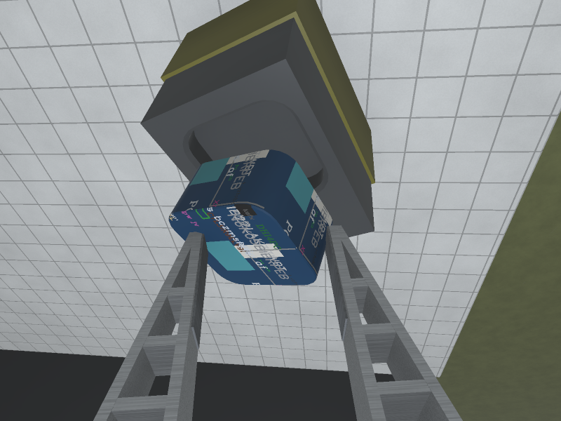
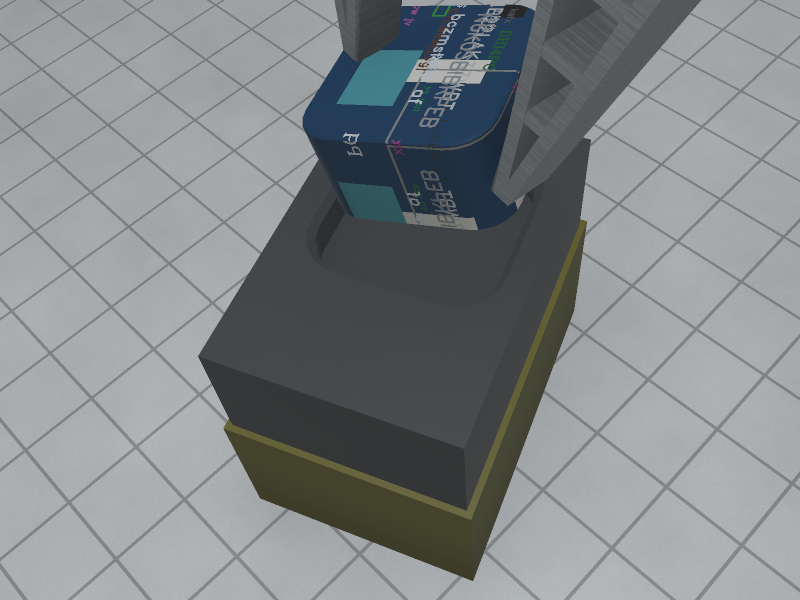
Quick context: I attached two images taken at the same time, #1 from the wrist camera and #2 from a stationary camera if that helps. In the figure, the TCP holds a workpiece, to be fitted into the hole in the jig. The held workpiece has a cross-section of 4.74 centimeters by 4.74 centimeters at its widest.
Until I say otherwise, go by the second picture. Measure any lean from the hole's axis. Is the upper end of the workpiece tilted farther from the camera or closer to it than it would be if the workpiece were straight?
farther
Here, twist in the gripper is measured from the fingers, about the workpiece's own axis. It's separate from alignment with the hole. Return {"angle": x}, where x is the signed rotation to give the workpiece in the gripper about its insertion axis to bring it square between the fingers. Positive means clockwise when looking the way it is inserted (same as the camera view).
{"angle": 30}
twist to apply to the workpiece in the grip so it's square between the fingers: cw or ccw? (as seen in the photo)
cw
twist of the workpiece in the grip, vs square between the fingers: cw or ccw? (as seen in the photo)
ccw
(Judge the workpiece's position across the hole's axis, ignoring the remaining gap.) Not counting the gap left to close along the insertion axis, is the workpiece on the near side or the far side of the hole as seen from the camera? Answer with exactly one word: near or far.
near
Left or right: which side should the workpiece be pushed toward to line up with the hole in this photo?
left
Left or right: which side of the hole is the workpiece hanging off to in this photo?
right
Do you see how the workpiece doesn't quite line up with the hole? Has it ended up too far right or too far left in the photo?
It's ended up too far right.
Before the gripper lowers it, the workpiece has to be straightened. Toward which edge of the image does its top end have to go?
Right
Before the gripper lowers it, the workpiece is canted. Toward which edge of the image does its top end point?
Left
